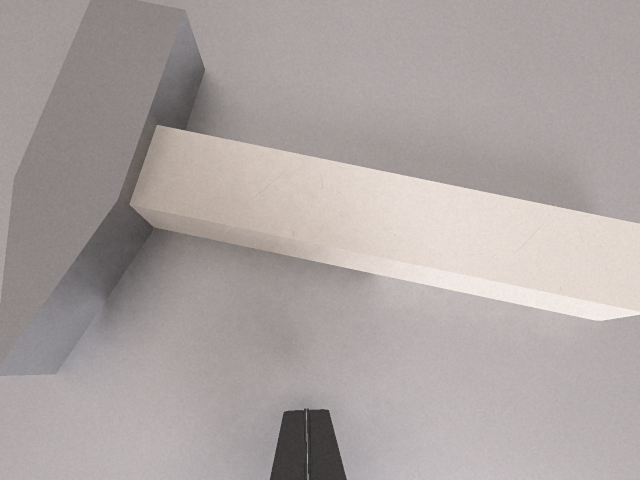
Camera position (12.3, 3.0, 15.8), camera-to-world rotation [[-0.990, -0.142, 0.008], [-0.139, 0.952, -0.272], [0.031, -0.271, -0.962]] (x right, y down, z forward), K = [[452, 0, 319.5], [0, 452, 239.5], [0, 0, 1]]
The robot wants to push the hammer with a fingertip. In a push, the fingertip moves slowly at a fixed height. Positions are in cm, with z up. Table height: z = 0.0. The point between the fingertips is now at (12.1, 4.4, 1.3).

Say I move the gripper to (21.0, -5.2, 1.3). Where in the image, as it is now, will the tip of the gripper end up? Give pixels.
(99, 99)

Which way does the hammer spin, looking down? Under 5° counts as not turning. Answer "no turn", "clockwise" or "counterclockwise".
counterclockwise

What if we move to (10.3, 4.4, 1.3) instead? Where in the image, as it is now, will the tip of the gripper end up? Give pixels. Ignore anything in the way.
(364, 425)

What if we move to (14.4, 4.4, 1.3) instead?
(230, 405)

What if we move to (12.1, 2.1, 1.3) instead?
(317, 339)

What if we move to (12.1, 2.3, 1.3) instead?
(316, 347)
